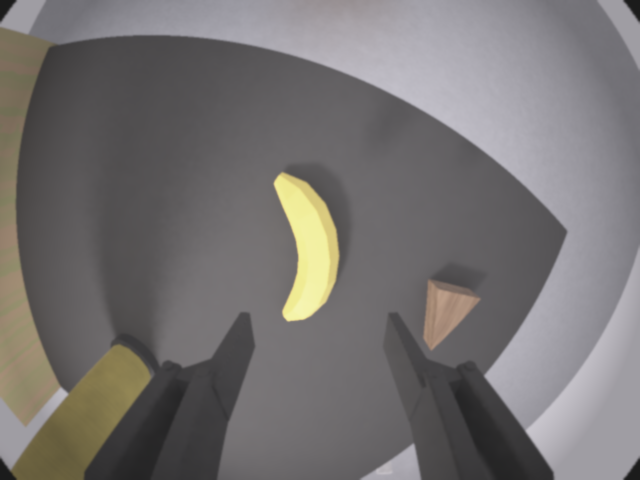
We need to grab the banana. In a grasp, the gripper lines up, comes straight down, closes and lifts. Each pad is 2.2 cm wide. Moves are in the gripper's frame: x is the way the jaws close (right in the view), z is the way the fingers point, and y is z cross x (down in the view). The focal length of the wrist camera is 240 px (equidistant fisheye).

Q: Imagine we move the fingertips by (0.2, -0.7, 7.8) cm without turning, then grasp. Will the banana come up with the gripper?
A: No.

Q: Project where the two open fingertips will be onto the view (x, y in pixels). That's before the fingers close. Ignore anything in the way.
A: (279, 264) and (364, 264)
